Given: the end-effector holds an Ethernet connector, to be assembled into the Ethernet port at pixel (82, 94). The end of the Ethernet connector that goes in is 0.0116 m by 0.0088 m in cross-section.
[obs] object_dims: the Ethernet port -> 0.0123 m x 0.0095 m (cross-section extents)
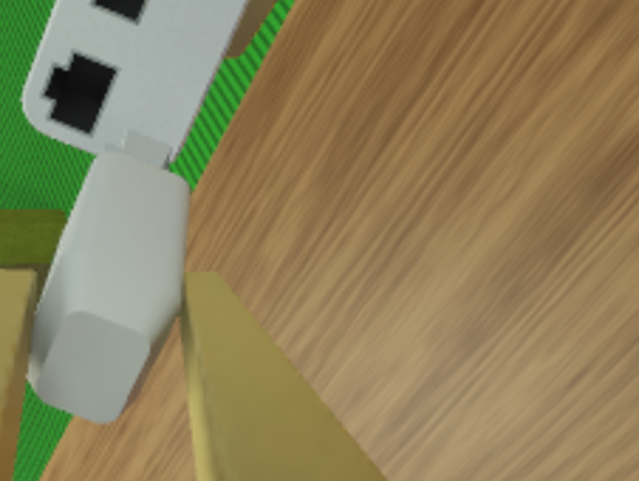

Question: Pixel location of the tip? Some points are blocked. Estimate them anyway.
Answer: (135, 170)

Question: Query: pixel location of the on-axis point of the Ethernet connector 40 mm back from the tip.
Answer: (100, 327)

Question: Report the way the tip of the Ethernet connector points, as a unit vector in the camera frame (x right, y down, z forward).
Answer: [0.11, -0.38, 0.92]

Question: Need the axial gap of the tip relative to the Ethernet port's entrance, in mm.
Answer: 23.8 mm

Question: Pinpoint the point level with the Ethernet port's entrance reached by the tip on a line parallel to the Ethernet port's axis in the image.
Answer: (149, 111)

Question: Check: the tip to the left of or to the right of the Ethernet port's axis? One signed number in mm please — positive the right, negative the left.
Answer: 11.3

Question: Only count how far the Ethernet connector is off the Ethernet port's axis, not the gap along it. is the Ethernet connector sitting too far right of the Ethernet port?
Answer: yes

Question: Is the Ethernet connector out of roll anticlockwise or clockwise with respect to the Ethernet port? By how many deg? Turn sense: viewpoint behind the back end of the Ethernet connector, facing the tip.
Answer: 0°
